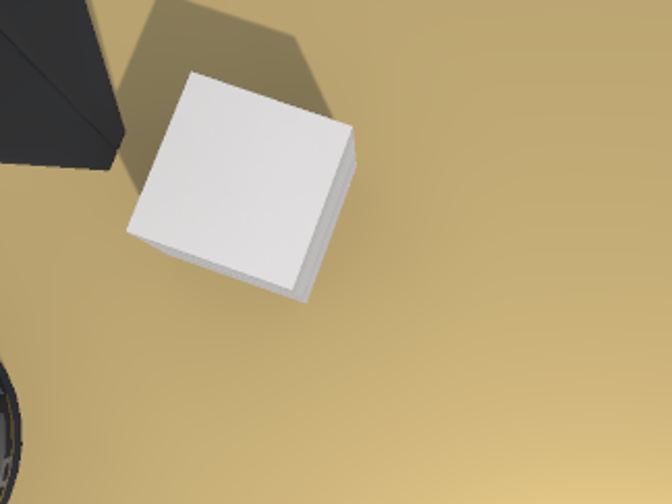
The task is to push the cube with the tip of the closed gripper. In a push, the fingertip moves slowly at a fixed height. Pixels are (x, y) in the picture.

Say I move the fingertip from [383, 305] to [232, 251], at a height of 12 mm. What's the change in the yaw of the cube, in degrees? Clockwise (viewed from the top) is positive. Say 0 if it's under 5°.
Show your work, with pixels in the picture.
In the picture, it goes mostly left.
The center of mass is at [252, 195]. Projected to the push's height, it's at [256, 201].
The push's line passes below the center of mass.
Pushing left, below the center of mass, turns it clockwise.
Answer: 23
